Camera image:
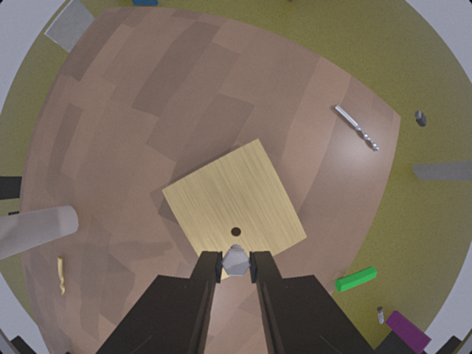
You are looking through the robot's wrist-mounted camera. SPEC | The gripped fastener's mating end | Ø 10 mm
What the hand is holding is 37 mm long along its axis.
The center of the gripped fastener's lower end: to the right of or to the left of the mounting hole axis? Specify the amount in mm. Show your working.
Tip at (235, 249), mounting hole at (236, 231)
Gap along the axis ≈ 44.6 mm
Pushed straight in, it lands at (235, 232)
Its miss has a component of 0.1 px left
Scale that way ≈ 0.99 px/mm
Offset = 0.1 / 0.99 = 0.1 mm
=> Left, 0.1 mm
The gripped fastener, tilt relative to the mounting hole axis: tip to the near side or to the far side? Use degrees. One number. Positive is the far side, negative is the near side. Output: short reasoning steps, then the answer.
If it were straight, the gripped fastener would be seen about 23° from end-on
It's seen about 13° from end-on
Its back end leans 23 - 13 = 10° to the near side, so its tip points to the far side
=> 10
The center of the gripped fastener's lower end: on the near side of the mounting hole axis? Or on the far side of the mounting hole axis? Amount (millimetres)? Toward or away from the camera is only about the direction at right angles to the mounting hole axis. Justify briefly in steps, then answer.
Tip at (235, 249), mounting hole at (236, 231)
Gap along the axis ≈ 44.6 mm
Pushed straight in, it lands at (235, 232)
Its miss has a component of 0.9 px to the far side
Scale that way ≈ 0.93 px/mm
Offset = 0.9 / 0.93 = 1.0 mm
=> Far side, 1.0 mm
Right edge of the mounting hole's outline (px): (241, 231)
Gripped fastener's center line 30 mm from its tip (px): (235, 260)
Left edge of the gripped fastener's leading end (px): (229, 249)
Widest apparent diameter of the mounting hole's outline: 10 px
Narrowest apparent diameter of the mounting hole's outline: 10 px
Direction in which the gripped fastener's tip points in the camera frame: [0.00, 0.16, 0.99]
